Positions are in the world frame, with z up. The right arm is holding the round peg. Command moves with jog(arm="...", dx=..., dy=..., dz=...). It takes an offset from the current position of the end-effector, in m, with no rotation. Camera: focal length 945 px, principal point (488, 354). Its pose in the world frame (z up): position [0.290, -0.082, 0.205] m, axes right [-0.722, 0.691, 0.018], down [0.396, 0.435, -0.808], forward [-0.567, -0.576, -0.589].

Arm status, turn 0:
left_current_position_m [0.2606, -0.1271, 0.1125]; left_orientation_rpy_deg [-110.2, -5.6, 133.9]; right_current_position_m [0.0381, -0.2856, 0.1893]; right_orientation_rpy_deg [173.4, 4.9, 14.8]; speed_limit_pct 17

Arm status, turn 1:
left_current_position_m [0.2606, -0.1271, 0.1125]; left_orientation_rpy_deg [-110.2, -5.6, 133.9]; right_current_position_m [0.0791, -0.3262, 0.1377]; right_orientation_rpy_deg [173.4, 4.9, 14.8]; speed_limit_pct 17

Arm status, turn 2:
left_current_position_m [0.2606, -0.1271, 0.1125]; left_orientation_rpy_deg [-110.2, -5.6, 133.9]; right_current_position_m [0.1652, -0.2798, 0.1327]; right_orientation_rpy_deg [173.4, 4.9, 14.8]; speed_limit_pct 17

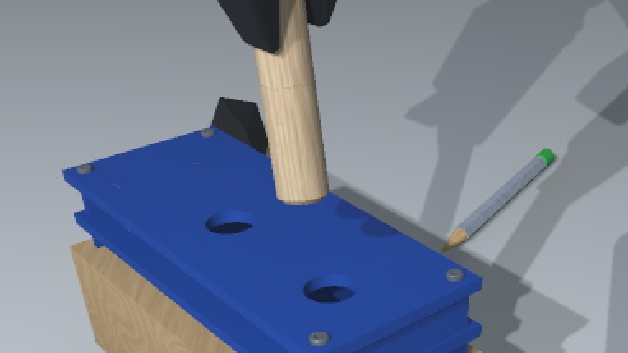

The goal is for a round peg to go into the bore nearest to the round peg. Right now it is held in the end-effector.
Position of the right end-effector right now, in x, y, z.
[0.1652, -0.2798, 0.1327]
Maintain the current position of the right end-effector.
jog(arm="right", dx=0.0000, dy=0.0000, dz=0.0000)
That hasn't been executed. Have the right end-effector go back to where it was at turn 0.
jog(arm="right", dx=-0.1271, dy=-0.0058, dz=0.0566)
